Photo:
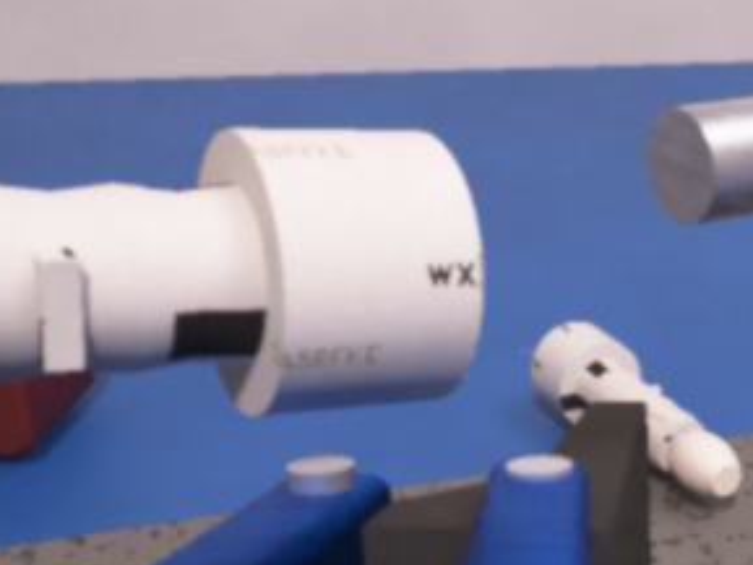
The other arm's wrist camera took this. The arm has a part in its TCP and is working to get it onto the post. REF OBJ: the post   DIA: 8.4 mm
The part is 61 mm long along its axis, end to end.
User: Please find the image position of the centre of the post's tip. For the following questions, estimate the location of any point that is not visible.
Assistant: (679, 167)
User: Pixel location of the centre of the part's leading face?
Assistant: (428, 267)
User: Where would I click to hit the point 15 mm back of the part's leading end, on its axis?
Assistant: (207, 276)
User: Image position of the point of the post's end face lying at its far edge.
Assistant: (647, 173)
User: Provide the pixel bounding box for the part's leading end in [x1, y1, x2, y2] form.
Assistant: [377, 132, 485, 398]
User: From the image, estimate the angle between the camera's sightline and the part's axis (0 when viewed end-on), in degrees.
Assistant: 67
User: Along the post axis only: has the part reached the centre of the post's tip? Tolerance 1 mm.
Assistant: No
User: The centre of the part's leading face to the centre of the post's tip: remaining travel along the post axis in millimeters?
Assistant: 18.1 mm
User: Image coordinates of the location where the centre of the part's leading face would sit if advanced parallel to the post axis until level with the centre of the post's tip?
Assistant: (642, 229)
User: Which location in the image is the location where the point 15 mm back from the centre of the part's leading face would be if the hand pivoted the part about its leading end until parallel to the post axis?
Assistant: (214, 304)
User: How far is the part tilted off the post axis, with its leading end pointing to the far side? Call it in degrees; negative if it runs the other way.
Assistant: -2
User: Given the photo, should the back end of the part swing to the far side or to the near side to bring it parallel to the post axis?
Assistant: Near side
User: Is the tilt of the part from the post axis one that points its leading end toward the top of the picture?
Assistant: No
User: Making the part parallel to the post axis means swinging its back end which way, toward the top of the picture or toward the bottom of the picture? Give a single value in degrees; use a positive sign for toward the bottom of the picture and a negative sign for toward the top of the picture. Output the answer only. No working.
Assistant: 7
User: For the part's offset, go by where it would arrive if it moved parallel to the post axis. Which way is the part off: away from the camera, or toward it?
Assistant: away
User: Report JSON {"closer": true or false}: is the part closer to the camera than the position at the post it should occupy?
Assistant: {"closer": false}
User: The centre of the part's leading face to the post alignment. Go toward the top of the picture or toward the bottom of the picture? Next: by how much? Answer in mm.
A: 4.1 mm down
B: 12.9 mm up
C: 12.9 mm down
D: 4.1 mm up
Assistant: D
